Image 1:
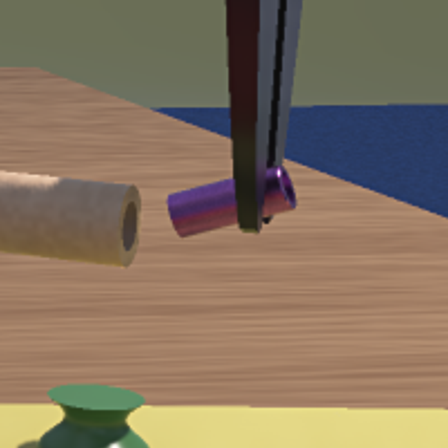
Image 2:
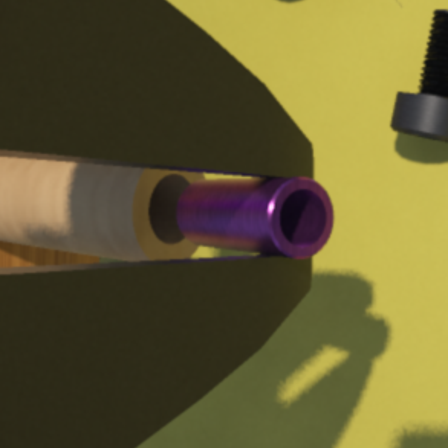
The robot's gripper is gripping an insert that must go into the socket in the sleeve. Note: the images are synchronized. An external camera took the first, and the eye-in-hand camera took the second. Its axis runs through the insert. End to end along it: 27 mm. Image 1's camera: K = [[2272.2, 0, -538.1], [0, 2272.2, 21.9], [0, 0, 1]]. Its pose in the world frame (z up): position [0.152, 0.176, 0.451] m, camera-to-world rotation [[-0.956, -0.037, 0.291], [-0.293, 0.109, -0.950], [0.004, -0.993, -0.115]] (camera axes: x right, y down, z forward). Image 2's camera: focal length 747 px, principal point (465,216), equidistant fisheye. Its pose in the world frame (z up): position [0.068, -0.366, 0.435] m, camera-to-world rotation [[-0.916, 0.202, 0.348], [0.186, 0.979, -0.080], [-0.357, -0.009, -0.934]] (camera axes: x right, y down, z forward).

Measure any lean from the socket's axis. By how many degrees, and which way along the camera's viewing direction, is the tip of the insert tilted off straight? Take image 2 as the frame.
21° away from the camera
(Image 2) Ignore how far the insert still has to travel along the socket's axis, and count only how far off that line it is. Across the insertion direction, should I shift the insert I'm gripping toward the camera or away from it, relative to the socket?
I should shift it away from the camera.
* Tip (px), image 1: (176,216)
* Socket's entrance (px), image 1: (129,226)
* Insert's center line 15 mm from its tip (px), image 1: (238,200)
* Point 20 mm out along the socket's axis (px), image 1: (214,235)
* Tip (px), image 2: (206,212)
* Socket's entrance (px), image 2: (173,209)
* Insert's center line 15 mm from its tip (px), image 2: (255,215)
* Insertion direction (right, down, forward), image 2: [-0.93, -0.06, 0.36]
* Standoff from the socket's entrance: 10.9 mm
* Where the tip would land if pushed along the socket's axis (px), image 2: (158,208)
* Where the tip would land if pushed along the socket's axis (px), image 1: (130,211)
